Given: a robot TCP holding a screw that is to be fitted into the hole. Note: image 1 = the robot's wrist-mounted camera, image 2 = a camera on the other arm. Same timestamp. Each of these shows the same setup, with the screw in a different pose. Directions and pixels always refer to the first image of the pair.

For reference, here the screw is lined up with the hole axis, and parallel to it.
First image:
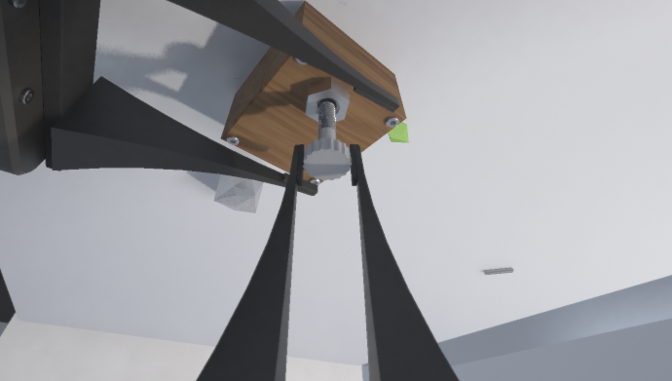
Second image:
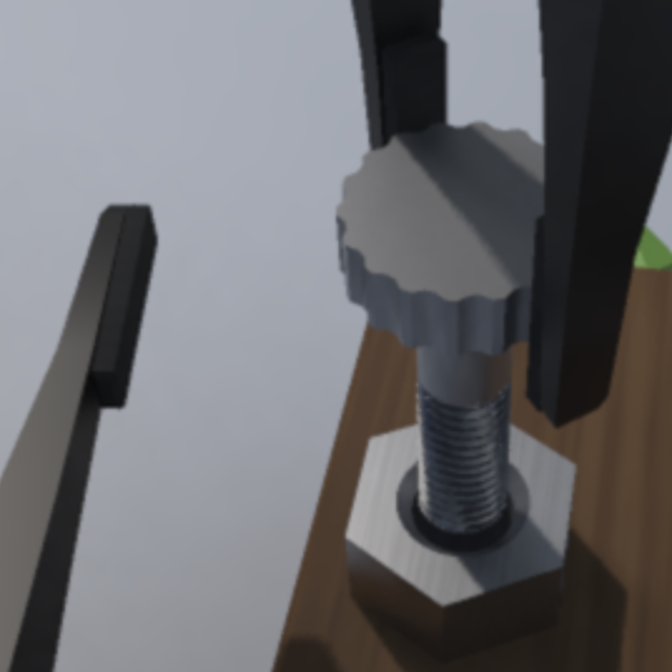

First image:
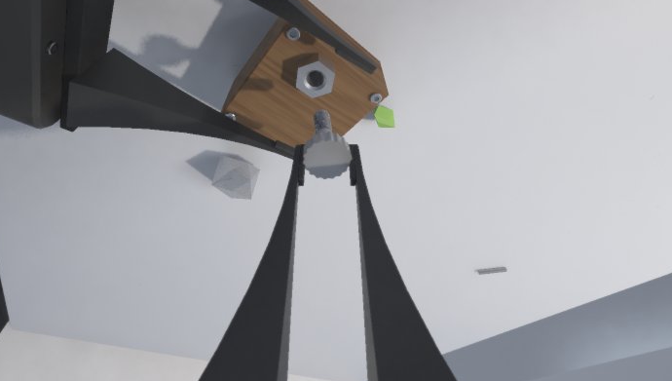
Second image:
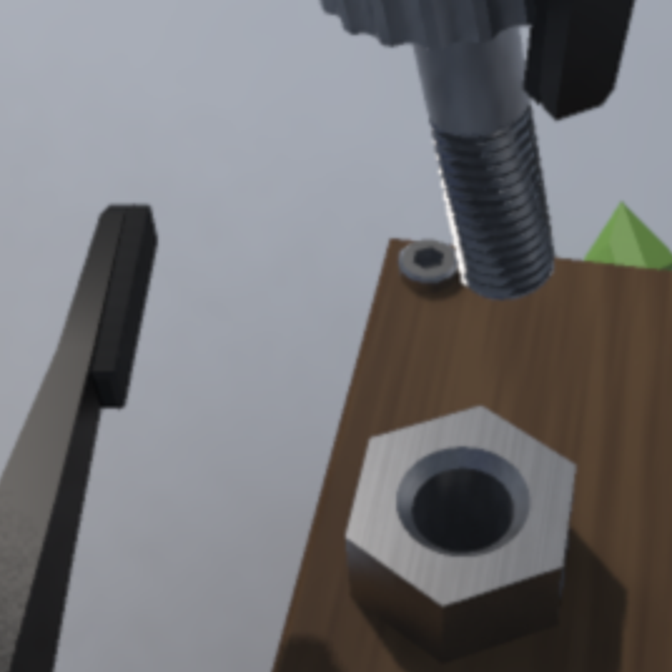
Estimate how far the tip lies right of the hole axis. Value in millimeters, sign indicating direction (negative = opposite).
3.9
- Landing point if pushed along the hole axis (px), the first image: (322,90)
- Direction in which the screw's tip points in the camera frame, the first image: [-0.07, -0.57, 0.82]
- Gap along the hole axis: 23.5 mm

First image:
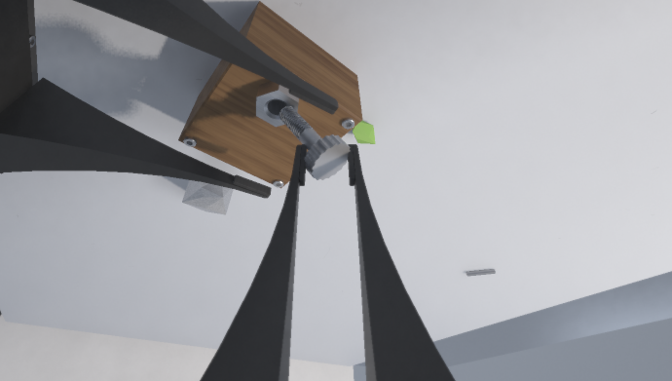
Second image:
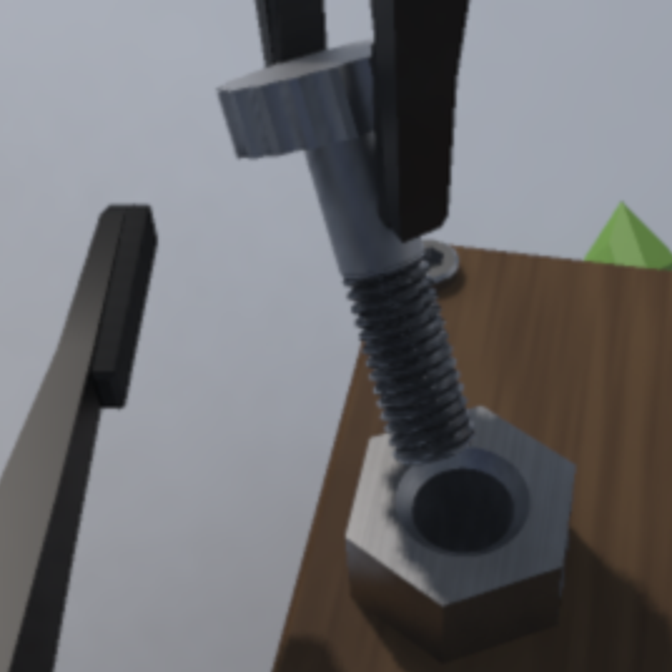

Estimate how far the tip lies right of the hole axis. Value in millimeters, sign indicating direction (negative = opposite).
4.4
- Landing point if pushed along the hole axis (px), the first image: (286,109)
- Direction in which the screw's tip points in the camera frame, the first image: [-0.57, -0.62, 0.54]
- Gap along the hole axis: 2.7 mm

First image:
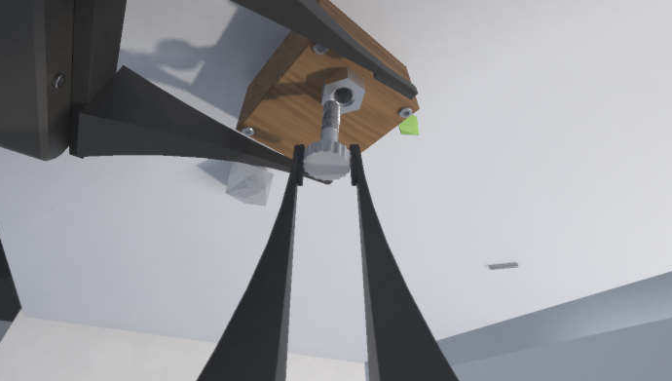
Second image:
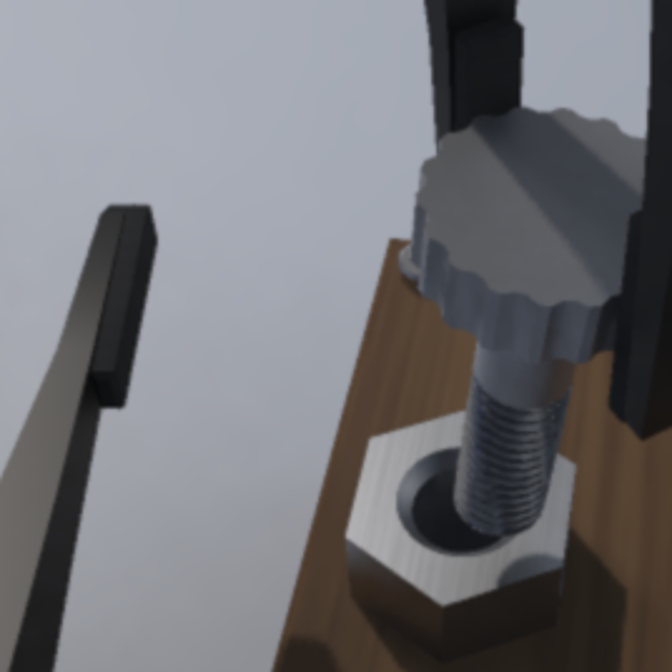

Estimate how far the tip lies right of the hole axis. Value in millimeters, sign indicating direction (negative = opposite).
-5.3
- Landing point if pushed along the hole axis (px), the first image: (331,98)
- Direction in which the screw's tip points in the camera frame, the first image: [0.08, -0.76, 0.64]
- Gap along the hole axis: 6.2 mm

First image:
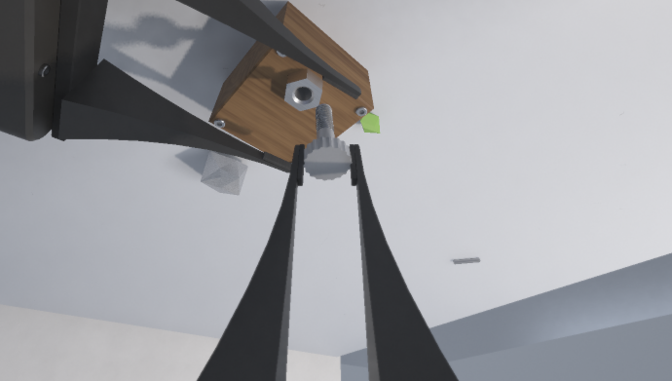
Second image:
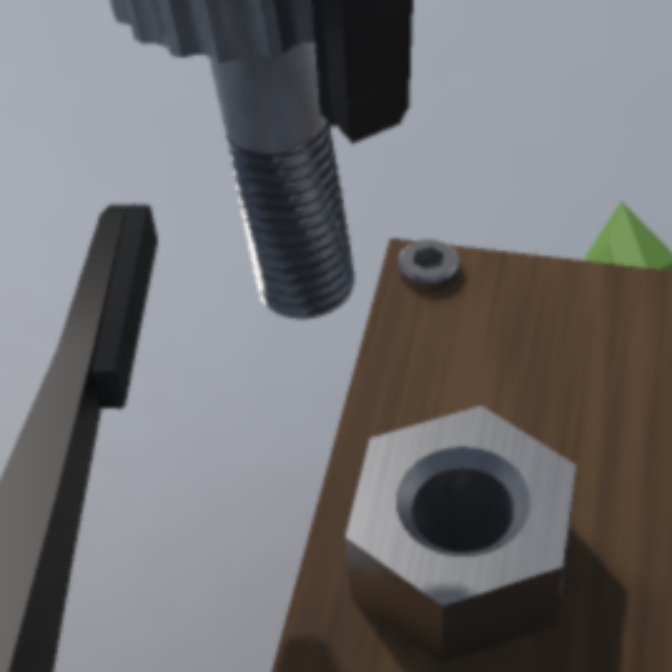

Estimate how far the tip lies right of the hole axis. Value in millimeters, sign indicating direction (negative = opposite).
10.7
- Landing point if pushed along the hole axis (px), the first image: (323,83)
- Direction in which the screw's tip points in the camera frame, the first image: [-0.04, -0.69, 0.72]
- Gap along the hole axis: 22.5 mm
